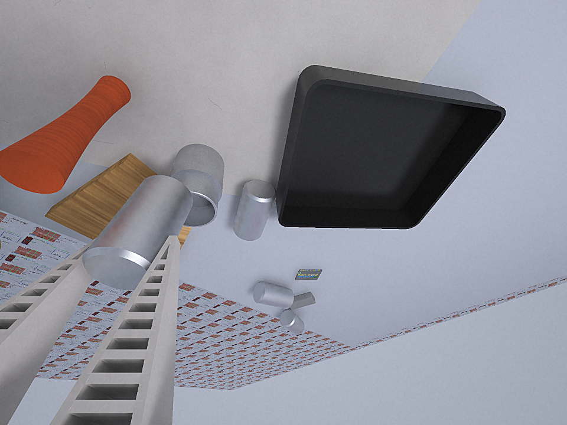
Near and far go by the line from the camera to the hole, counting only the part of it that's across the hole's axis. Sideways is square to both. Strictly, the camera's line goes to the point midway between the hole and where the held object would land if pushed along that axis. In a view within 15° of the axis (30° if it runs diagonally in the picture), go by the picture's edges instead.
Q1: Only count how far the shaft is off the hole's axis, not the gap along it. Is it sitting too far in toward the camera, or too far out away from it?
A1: Too far in toward the camera
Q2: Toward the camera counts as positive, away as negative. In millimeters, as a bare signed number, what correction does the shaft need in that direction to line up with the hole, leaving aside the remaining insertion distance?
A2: -13.9
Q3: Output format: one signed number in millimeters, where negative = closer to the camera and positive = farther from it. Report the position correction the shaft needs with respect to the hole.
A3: 13.9
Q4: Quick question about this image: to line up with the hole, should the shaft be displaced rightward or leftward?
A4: It should be displaced rightward.
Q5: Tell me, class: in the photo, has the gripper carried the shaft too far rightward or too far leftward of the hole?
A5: It has carried it too far leftward.
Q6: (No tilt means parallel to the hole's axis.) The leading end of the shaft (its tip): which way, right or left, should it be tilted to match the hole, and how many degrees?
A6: Left, 9°
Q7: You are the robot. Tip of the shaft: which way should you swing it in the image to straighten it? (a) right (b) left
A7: b
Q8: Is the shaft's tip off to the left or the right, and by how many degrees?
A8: The right, 9°
